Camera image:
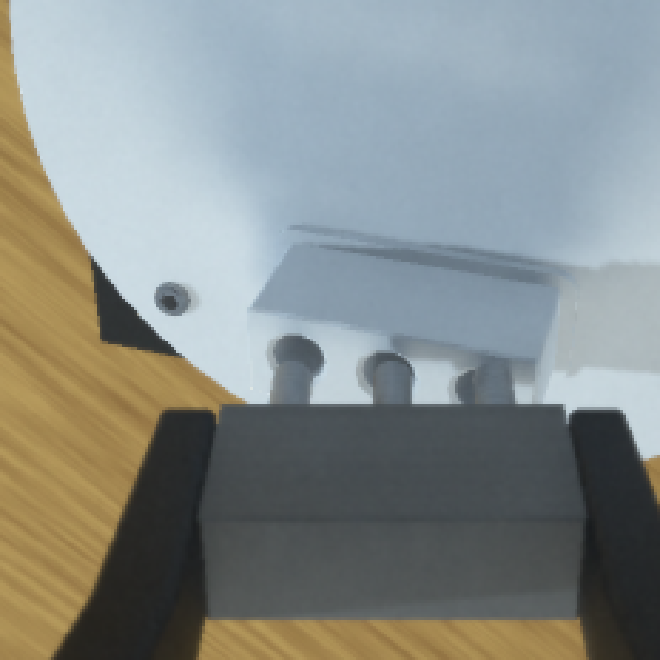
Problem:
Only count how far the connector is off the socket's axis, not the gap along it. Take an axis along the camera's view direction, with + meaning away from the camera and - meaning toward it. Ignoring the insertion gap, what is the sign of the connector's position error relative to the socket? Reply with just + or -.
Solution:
-

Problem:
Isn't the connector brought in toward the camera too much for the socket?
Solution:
Yes

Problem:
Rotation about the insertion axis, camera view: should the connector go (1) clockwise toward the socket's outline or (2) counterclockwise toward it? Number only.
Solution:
1

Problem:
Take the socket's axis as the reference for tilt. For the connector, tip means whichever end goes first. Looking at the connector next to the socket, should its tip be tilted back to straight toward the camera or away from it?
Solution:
Its tip should be tilted back toward the camera.

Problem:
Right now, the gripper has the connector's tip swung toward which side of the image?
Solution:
Left

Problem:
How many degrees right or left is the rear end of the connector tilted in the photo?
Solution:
13° right.
